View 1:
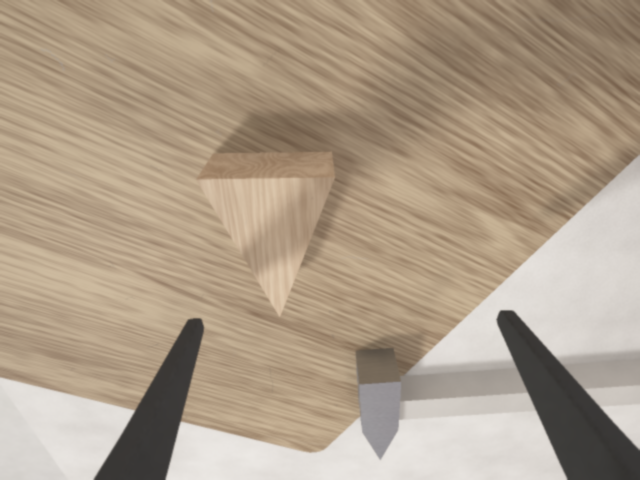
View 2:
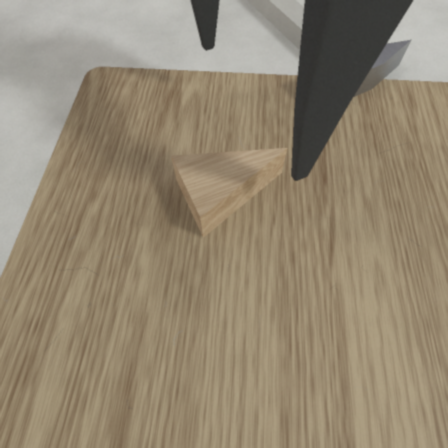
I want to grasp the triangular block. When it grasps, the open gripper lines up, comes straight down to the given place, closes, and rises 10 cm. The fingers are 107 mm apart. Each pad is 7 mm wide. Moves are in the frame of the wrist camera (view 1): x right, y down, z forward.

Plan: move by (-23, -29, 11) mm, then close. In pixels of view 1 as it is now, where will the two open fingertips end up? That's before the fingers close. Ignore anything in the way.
(153, 242) and (423, 234)

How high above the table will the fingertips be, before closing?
10 mm

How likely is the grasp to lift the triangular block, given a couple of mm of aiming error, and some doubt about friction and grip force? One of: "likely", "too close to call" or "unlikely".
likely
